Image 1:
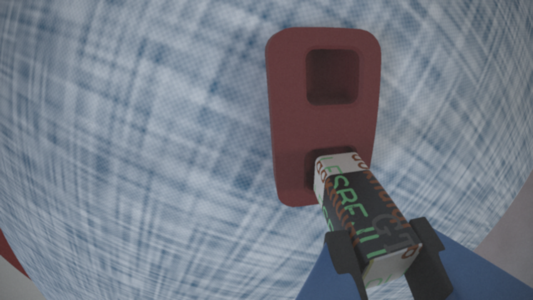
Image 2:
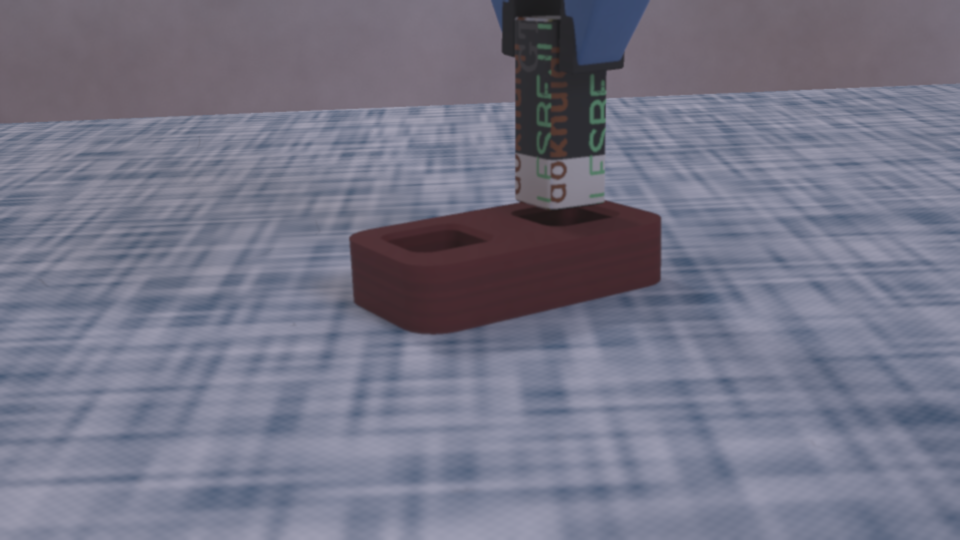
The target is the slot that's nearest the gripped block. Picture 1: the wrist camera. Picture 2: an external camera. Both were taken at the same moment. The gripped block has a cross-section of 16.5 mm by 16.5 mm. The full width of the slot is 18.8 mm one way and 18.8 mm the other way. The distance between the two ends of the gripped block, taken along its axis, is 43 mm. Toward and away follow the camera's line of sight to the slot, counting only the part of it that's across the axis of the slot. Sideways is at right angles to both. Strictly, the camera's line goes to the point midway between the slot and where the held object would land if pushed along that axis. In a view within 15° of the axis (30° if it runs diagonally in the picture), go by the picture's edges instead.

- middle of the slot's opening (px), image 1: (330, 170)
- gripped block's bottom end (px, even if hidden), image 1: (335, 172)
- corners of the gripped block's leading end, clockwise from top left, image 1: (316, 156), (357, 152), (351, 186), (314, 191)
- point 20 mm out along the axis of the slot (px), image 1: (349, 204)
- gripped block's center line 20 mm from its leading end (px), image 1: (356, 209)
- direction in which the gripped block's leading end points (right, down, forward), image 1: [-0.08, -0.49, 0.87]
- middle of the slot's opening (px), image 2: (564, 213)
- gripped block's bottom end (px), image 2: (559, 201)
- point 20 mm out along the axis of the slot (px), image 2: (563, 129)
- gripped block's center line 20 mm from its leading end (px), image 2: (560, 117)
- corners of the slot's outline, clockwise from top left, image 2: (510, 212), (573, 201), (620, 214), (555, 226)
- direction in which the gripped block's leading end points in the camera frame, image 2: [0.01, 0.97, 0.25]
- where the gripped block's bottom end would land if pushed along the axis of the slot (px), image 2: (559, 213)
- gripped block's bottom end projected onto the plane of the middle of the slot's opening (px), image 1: (333, 168)
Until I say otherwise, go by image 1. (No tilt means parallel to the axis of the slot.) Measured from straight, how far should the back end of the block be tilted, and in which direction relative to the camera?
2°, toward the camera
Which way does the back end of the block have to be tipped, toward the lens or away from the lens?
Toward the lens
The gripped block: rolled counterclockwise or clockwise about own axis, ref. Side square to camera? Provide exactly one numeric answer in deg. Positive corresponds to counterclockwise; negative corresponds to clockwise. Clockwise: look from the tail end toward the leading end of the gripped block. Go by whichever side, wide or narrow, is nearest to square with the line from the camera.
-30
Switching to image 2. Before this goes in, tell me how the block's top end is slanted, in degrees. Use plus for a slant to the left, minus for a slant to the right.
-2°
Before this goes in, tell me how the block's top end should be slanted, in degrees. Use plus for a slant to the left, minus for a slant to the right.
+2°
